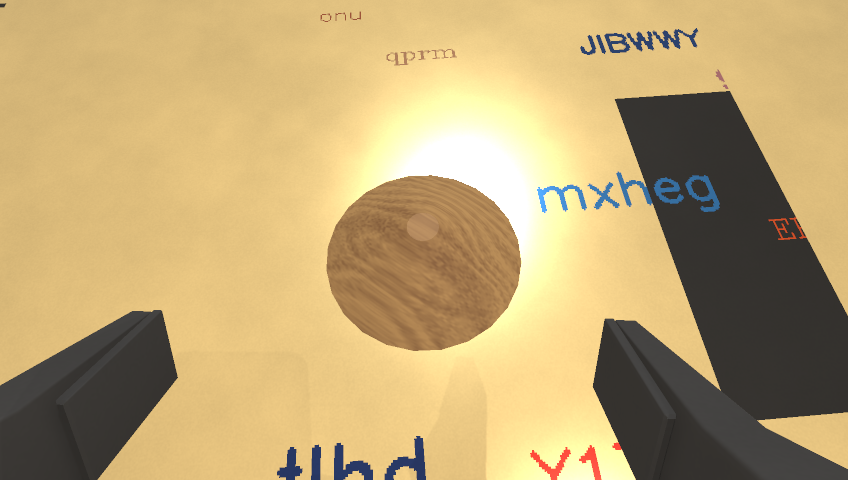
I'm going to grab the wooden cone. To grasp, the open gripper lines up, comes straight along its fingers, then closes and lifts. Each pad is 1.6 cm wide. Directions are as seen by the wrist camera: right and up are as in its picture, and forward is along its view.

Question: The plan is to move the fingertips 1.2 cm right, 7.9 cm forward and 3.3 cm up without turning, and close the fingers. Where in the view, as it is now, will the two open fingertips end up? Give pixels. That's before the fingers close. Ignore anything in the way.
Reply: (316, 209) and (549, 212)

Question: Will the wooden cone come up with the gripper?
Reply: No.

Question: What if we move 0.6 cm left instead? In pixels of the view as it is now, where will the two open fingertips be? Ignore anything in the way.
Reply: (140, 344) and (565, 352)

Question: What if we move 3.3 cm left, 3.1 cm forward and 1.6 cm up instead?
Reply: (110, 259) and (428, 265)
